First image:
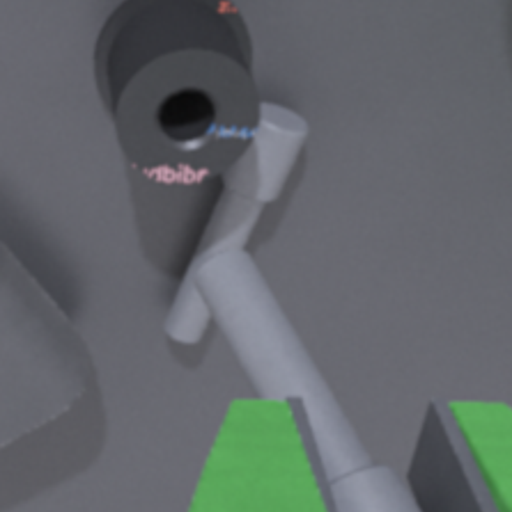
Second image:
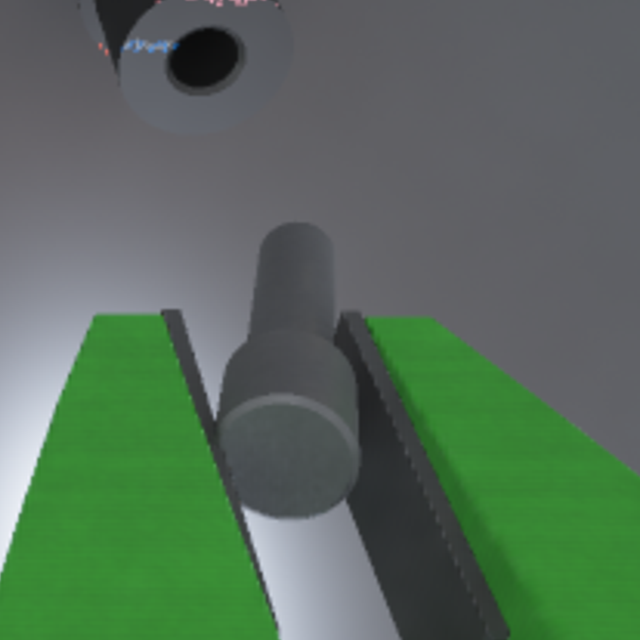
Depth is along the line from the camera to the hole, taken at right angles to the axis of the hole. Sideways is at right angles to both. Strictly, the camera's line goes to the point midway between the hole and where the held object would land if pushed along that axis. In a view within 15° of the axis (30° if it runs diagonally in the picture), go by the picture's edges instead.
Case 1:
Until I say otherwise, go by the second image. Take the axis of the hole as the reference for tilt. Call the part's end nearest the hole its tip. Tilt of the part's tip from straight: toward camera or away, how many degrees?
Away, 23°
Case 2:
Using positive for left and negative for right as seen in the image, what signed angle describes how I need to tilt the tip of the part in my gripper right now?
8°
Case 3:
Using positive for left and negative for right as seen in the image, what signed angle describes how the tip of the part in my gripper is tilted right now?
-8°
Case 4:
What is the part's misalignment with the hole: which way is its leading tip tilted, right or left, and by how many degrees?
Right, 8 degrees
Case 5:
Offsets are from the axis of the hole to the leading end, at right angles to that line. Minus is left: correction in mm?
-0.8 mm
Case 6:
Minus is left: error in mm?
0.8 mm
